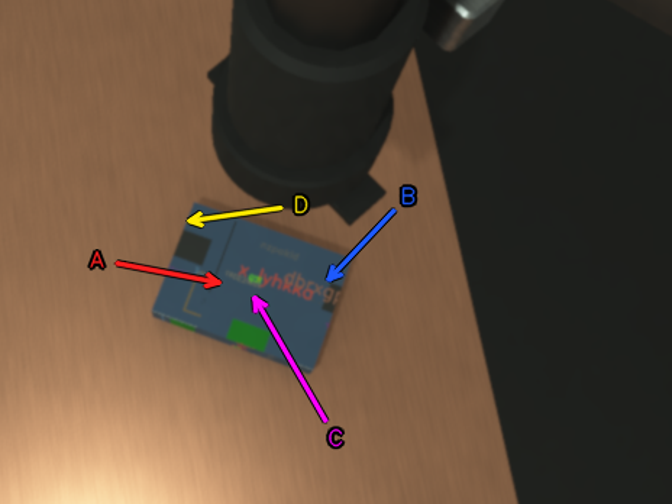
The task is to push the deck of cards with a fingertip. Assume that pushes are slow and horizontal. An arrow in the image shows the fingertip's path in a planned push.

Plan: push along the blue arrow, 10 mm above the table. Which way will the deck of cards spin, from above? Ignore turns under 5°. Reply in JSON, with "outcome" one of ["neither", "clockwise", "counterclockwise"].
{"outcome": "clockwise"}
